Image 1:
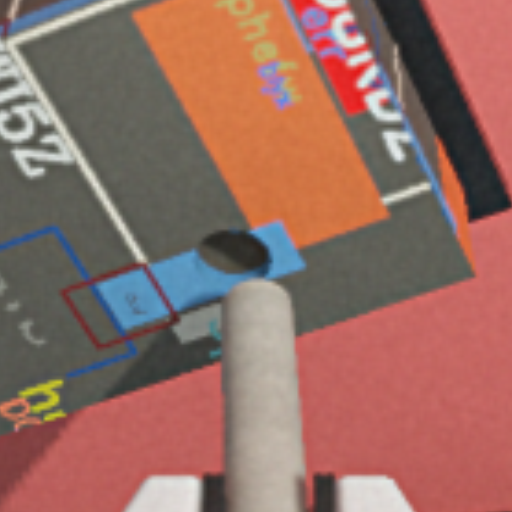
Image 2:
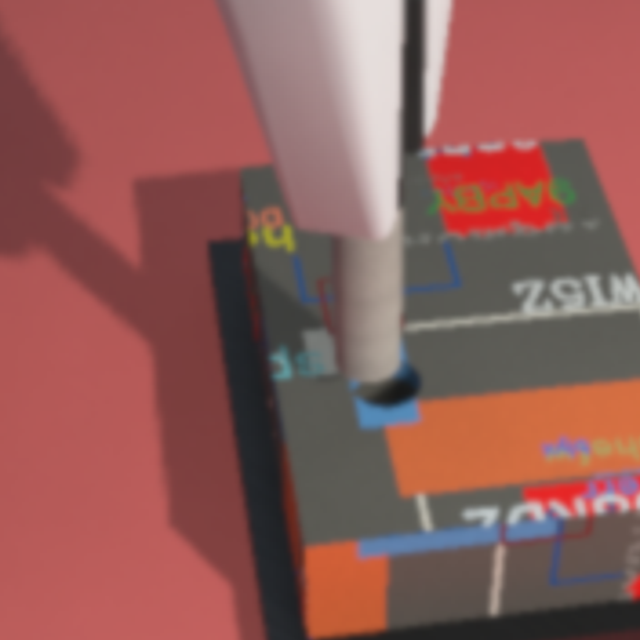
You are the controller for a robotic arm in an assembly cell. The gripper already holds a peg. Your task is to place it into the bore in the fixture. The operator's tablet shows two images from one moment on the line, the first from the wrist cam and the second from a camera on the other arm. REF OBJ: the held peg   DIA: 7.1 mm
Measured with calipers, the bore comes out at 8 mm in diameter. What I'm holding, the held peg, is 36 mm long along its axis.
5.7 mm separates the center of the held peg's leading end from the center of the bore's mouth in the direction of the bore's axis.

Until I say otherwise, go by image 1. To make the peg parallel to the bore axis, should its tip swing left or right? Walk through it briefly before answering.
Tip at (255, 307)
20 mm back along its center line: (263, 452)
If it were straight, that would be at (250, 452)
The difference has a component of 13.0 px right
At about 11.3 px/mm, that's 13.0 / 11.3 = 1.2 mm
Its back end leans asin(1.2 / 20) = 3° that way, so its tip points left
Final answer: right

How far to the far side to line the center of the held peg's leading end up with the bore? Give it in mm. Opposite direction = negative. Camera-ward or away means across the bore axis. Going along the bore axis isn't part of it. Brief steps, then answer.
Image 1: tip at (255, 307), bore at (232, 260)
Image 2: tip at (367, 358), bore at (386, 382)
Let g be the gap along the axis, d the offset away from image 1's camera, and s the offset to the right in image 1
s ≈ 2.6 mm
In image 1 it looks 4.6 mm out along the axis: 0.61 g + 0.79 d - 0.01 s = 4.6
In image 2 it looks -2.1 mm across the axis (right is positive): -0.96 d - 0.29 s = -2.1
Solving: g = 5.8 mm, d = 1.4 mm
Final answer: -1.4
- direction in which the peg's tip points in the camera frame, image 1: [-0.06, -0.51, 0.86]
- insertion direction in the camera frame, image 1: [0.00, -0.50, 0.86]
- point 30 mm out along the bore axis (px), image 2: (391, 168)
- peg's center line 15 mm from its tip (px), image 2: (366, 257)
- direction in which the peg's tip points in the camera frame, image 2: [-0.03, 0.54, 0.84]
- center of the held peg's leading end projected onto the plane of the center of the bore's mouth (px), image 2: (366, 395)
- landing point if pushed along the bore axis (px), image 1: (257, 272)

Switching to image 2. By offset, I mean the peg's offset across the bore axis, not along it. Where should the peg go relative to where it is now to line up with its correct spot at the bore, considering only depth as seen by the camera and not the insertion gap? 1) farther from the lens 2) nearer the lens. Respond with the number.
1

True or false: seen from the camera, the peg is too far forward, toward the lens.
True
